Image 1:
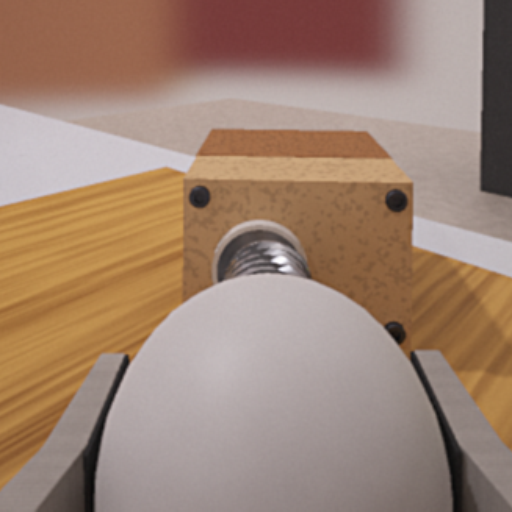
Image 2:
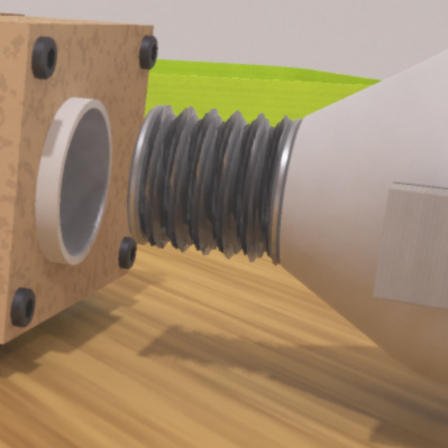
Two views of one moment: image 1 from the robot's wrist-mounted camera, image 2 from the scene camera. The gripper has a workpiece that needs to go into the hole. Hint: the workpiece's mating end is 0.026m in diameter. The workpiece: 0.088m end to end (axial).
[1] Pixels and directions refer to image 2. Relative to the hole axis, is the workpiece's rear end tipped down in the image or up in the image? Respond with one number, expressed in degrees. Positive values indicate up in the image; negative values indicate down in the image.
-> 0
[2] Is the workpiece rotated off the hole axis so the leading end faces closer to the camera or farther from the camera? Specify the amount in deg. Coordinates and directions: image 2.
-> Closer, 1°
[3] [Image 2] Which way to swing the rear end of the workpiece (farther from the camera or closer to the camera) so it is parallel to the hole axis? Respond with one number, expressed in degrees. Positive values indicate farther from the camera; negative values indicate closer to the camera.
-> -1
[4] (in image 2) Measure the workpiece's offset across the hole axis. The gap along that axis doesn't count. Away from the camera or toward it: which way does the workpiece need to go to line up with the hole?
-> toward
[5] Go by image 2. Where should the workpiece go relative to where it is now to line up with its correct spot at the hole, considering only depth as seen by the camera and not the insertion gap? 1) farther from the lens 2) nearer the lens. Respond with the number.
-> 2
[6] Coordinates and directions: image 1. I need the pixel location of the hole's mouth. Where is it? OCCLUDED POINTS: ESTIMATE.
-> (259, 272)
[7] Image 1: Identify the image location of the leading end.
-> (267, 281)
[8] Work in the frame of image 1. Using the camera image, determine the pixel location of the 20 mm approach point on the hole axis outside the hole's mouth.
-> (258, 308)
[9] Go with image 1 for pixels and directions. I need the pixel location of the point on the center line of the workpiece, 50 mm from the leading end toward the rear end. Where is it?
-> (270, 415)
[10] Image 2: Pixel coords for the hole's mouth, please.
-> (85, 182)
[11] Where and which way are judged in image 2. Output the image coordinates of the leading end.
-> (146, 174)
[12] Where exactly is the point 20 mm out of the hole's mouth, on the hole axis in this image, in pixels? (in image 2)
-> (195, 196)
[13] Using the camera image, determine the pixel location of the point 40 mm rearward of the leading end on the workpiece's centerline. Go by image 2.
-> (382, 202)
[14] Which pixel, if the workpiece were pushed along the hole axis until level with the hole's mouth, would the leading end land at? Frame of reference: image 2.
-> (91, 168)
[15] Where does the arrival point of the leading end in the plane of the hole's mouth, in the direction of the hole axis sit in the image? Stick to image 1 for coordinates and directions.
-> (267, 265)
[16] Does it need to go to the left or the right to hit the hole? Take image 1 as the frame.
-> left
